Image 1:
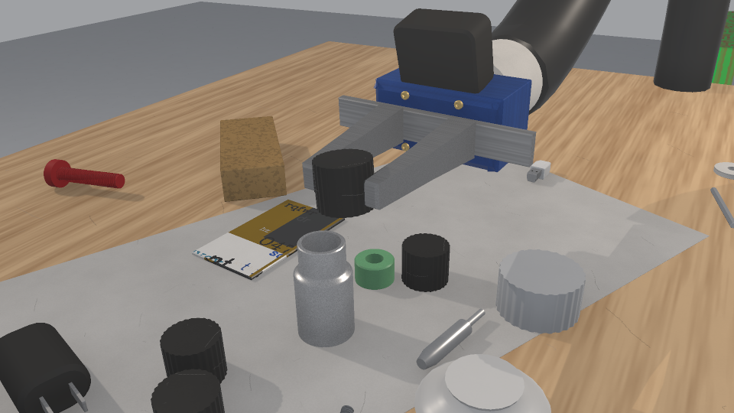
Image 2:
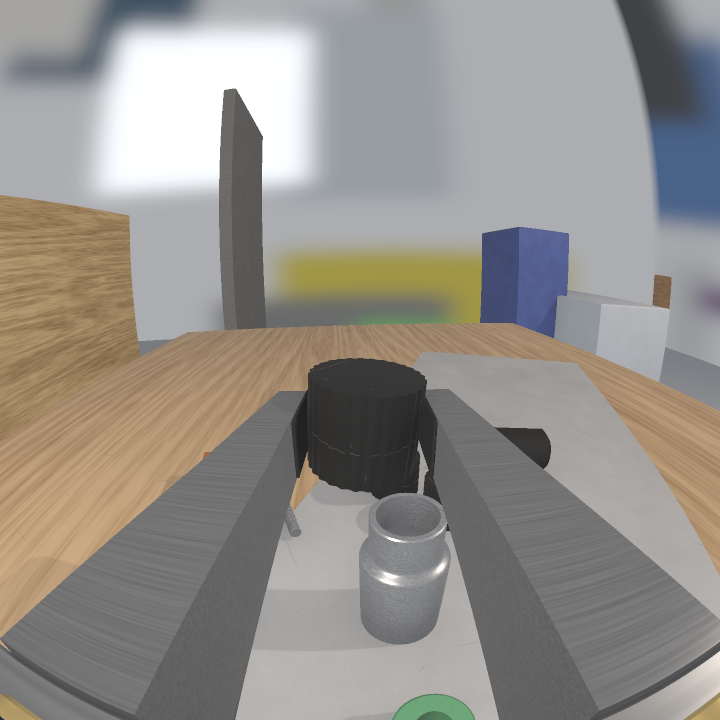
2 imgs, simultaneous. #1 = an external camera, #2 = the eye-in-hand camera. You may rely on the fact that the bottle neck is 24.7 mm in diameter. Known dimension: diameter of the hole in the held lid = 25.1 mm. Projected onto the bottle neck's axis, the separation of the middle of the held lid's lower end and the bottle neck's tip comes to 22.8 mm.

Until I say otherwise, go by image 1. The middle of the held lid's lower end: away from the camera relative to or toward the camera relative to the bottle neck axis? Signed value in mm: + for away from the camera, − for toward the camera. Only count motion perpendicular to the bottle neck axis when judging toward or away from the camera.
-6.1
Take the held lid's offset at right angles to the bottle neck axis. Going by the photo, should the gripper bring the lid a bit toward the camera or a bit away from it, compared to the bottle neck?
A bit away from the camera, 6.1 mm.
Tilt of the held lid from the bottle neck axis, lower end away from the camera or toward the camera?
toward
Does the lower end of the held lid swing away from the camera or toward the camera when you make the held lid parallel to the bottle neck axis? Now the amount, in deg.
away, 4.0 degrees
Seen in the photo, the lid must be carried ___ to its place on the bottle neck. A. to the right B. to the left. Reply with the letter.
B
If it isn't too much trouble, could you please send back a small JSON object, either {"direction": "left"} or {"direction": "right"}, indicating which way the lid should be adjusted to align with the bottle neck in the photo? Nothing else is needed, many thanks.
{"direction": "left"}
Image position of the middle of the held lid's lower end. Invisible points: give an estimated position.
(346, 205)
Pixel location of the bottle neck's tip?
(321, 241)
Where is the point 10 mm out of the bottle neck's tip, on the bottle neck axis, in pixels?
(320, 224)
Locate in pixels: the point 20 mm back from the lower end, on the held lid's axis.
(343, 166)
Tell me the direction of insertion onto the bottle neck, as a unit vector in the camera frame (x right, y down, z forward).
[0.02, 0.89, 0.45]
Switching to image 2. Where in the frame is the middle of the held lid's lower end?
(361, 459)
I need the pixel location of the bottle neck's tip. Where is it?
(408, 514)
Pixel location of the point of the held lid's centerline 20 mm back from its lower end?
(366, 390)
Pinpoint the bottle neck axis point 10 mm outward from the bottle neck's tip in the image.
(410, 489)
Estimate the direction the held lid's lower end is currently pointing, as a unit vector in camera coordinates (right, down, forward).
[-0.06, 0.96, 0.28]
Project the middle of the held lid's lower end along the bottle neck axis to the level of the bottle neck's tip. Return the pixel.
(362, 523)
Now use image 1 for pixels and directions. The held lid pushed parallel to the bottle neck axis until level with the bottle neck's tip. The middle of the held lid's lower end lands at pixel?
(348, 246)
